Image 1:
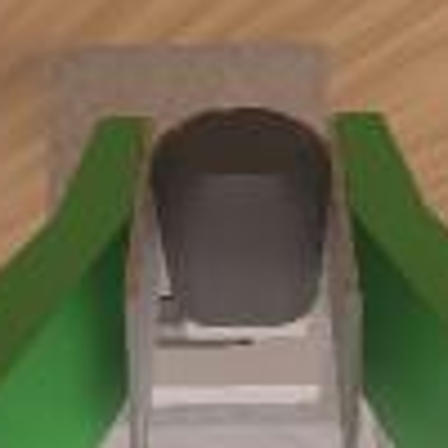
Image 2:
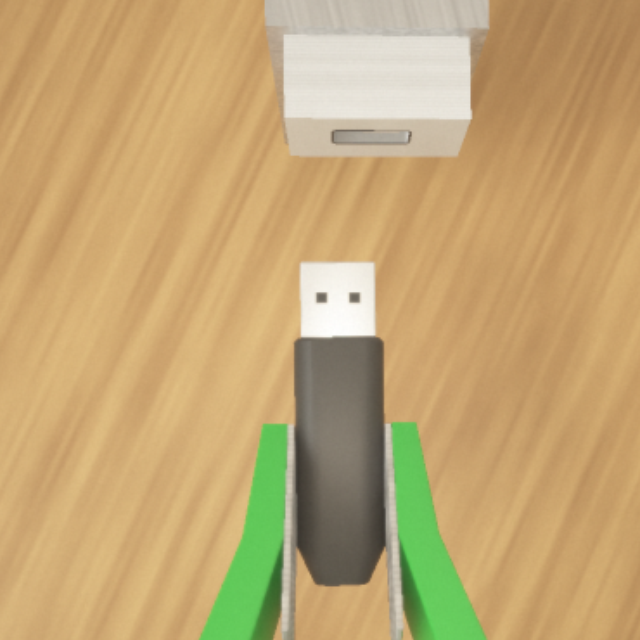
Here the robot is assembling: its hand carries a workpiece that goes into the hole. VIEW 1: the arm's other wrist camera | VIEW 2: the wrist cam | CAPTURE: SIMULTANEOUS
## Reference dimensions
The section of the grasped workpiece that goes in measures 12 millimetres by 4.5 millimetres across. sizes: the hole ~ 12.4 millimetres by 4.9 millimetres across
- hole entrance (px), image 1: (194, 321)
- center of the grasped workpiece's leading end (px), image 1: (245, 316)
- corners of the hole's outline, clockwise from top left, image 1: (139, 300), (249, 298), (249, 341), (139, 343)
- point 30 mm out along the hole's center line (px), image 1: (185, 265)
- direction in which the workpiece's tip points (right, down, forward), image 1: [0.02, 0.35, 0.94]
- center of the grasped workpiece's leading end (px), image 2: (337, 264)
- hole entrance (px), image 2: (371, 137)
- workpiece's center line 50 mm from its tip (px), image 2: (341, 570)
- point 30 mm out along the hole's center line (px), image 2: (373, 315)
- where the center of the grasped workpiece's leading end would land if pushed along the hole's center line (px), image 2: (336, 127)
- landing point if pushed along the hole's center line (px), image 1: (247, 352)

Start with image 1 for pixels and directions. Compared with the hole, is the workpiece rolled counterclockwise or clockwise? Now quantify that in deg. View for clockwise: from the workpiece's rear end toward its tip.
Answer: 0°

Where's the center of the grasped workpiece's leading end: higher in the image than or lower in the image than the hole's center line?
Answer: lower

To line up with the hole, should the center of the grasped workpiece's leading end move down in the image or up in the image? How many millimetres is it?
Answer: up, 3.6 mm

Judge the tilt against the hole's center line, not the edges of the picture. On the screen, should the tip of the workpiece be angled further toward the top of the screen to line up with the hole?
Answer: Yes
